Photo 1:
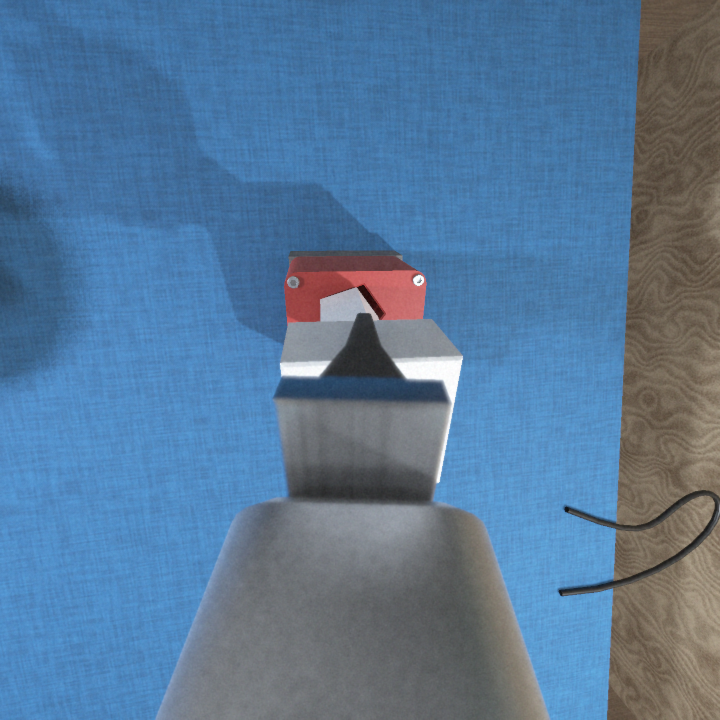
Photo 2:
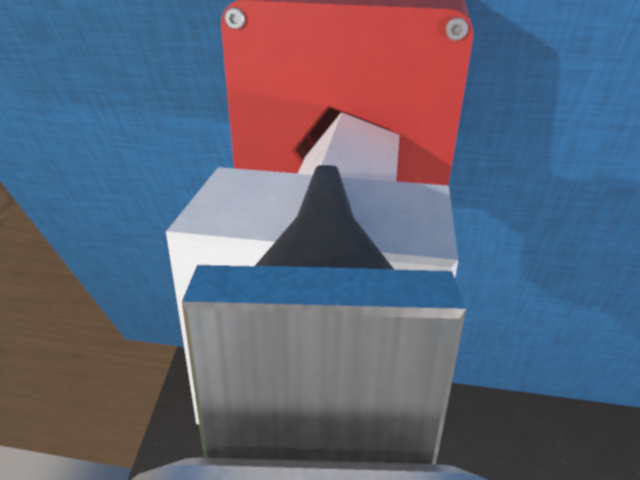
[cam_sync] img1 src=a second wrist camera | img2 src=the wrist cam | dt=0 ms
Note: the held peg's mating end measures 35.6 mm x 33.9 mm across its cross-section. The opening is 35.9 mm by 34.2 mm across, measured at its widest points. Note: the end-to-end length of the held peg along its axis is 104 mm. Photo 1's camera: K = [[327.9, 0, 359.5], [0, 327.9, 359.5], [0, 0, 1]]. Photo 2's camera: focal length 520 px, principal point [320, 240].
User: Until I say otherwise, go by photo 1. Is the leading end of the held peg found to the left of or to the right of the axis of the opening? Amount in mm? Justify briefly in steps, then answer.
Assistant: Leading end at [346, 316], opening at [353, 314]
Gap along the axis ≈ 3.7 mm
Pushed straight in, it lands at [345, 314]
Its miss has a component of 7.6 px to the left
Scale that way ≈ 1.65 px/mm
Offset = 7.6 / 1.65 = 4.6 mm
Answer: 4.6 mm left
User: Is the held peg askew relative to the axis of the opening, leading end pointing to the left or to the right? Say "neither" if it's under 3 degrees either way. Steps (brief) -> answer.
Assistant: Leading end at [346, 316]
20 mm back along its center line: [349, 330]
If it were straight, that would be at [350, 328]
The difference has a component of 1.4 px to the left
At about 1.84 px/mm, that's 1.4 / 1.84 = 0.8 mm
Its rear end leans asin(0.8 / 20) = 2° that way, so its leading end points to the right
Answer: neither
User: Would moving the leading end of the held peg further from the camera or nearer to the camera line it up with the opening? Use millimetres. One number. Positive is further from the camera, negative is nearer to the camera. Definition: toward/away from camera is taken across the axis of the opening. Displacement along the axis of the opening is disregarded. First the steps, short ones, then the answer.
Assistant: Photo 1: leading end at [346, 316], opening at [353, 314]
Photo 2: leading end at [355, 160], opening at [343, 155]
Let g be the gap along the axis, d the offset away from photo 1's camera, and s the offset to the right in photo 1
s ≈ -4.6 mm
In photo 1 it looks -0.5 mm out along the axis: 0.33 g + 0.94 d + 0.03 s = -0.5
In photo 2 it looks 0.5 mm out along the axis: 0.43 g - 0.74 d + 0.51 s = 0.5
Solving: g = 3.7 mm, d = -1.7 mm
Answer: +1.7
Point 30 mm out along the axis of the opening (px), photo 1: [360, 332]
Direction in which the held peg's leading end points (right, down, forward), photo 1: [-0.11, -0.47, 0.87]
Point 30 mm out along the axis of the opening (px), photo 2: [330, 193]
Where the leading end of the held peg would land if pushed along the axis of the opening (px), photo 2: [356, 156]
